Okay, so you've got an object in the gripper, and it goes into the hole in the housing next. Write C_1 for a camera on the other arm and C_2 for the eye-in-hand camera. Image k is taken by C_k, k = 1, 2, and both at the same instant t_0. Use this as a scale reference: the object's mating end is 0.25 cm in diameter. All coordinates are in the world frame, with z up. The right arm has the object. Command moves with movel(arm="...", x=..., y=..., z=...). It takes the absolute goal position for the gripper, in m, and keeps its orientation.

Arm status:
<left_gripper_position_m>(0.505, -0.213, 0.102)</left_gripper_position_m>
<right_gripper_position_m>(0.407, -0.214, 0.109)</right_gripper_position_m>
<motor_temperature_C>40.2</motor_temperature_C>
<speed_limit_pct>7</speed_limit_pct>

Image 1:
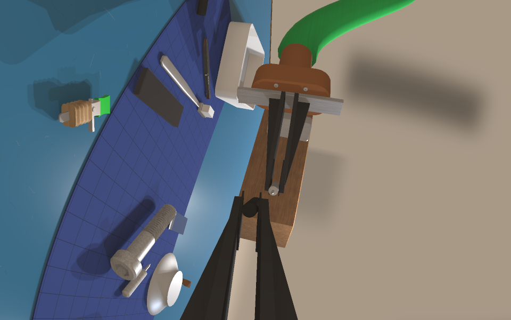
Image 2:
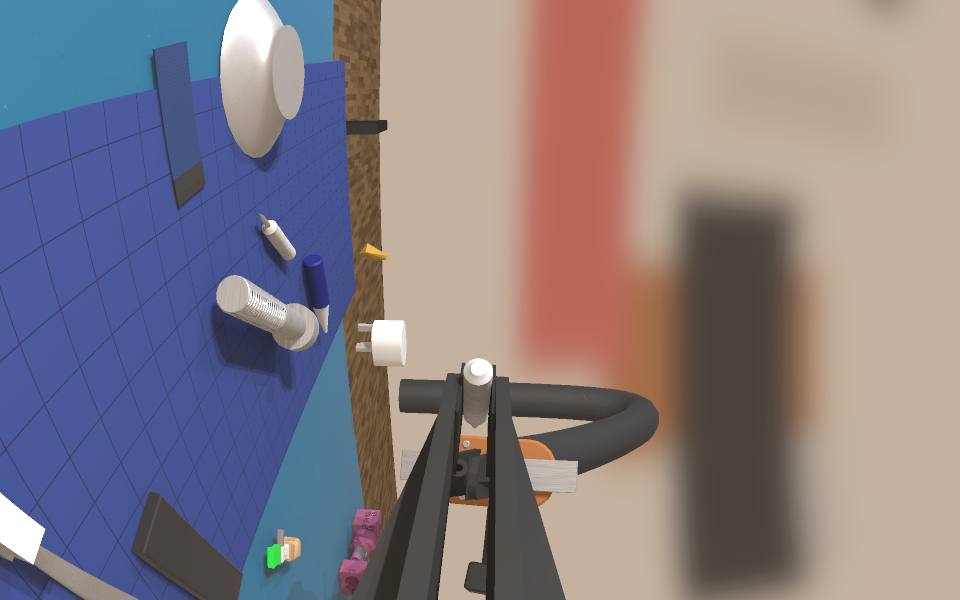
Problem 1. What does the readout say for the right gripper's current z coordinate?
0.109
